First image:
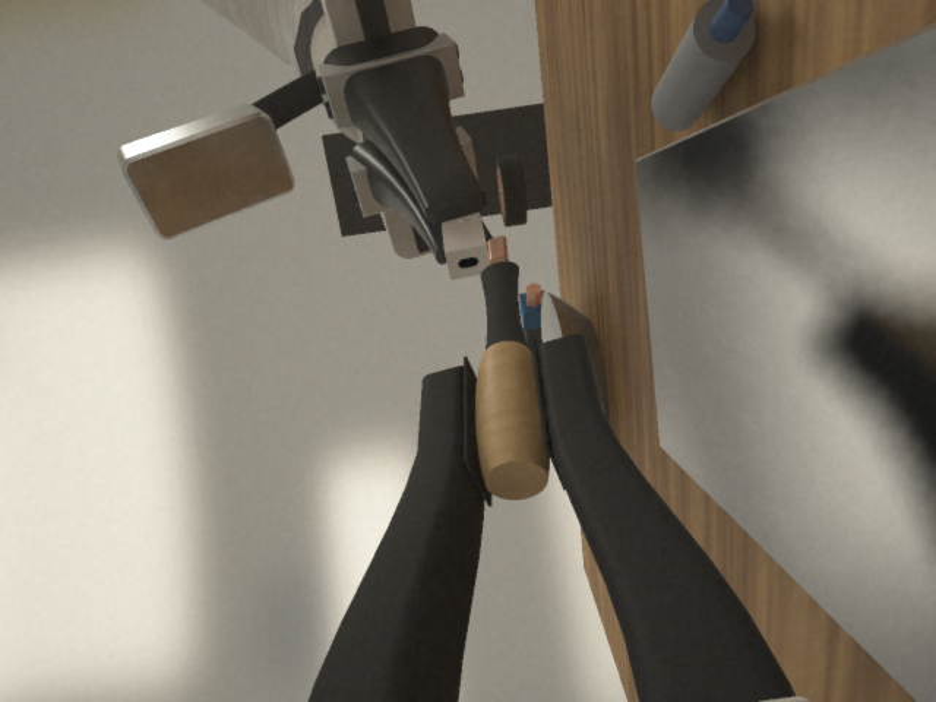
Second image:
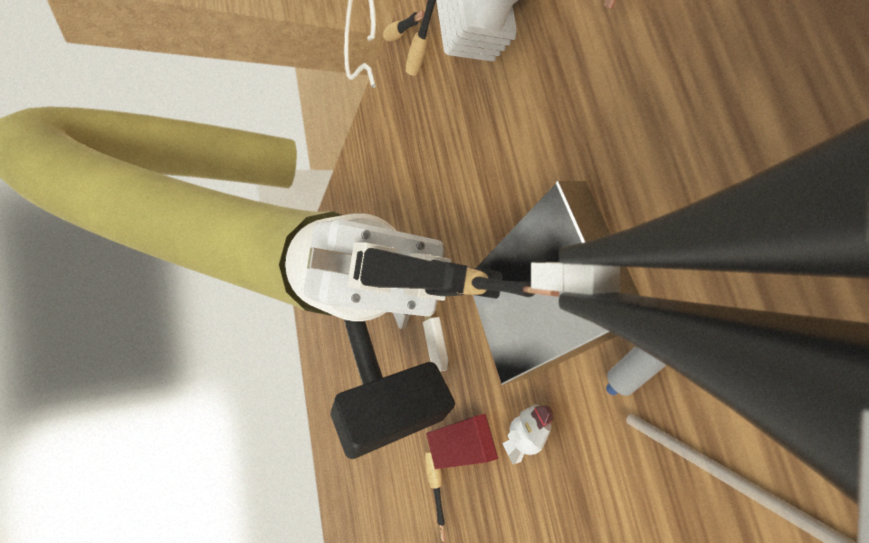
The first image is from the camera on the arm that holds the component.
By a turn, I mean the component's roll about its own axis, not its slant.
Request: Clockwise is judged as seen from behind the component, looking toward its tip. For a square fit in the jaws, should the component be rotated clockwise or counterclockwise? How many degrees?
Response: 0°
